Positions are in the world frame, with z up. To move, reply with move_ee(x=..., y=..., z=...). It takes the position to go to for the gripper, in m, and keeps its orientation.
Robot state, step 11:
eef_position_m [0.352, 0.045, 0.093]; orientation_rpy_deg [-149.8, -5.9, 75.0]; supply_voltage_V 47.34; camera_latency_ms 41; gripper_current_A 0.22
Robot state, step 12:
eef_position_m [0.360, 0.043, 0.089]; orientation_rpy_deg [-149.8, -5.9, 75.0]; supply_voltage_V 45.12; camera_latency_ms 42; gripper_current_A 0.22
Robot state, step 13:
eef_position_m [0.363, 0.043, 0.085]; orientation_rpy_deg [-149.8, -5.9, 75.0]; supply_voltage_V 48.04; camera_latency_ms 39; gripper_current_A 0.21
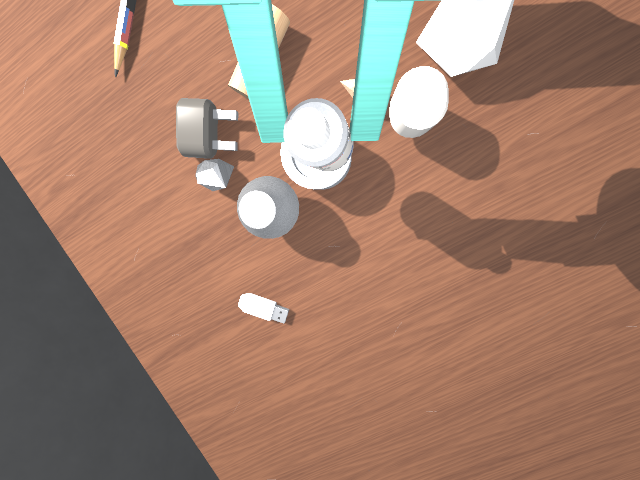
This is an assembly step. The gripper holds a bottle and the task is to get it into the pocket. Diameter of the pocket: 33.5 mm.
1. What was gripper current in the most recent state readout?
0.21 A
